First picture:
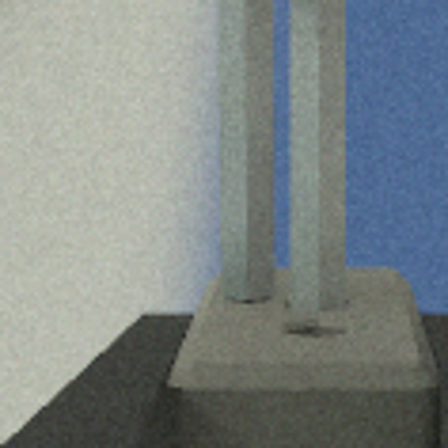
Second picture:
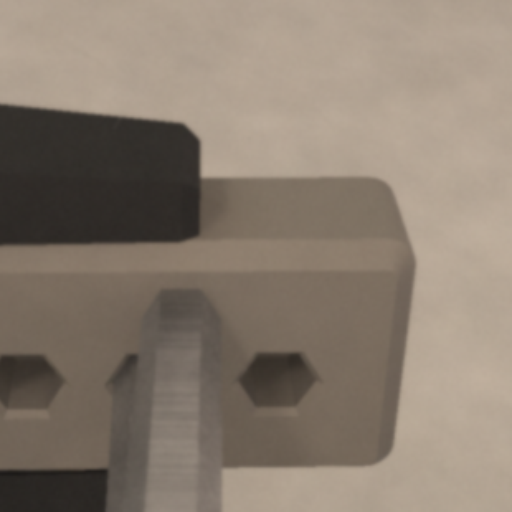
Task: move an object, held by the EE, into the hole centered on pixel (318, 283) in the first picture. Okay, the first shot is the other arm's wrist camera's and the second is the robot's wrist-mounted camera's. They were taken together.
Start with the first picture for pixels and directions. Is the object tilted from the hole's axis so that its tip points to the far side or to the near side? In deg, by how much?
2° to the far side

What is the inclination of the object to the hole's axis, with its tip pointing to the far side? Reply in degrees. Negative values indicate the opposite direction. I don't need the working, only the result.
+2

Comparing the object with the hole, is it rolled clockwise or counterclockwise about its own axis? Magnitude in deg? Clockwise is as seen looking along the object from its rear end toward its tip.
0°

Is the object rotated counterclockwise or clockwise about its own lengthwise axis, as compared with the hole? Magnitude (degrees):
0°

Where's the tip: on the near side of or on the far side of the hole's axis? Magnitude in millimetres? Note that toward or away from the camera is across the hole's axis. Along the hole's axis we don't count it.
10 mm to the near side
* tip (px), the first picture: (248, 296)
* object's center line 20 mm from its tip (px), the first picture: (247, 154)
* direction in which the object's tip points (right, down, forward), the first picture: [0.00, 0.99, 0.17]
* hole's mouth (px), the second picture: (277, 384)
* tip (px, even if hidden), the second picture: (181, 315)
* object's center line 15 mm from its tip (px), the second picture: (177, 405)
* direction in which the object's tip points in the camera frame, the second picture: [0.02, -0.53, 0.84]
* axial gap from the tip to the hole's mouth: 0 mm
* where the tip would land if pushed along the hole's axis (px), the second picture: (181, 313)
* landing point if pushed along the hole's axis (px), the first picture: (248, 298)
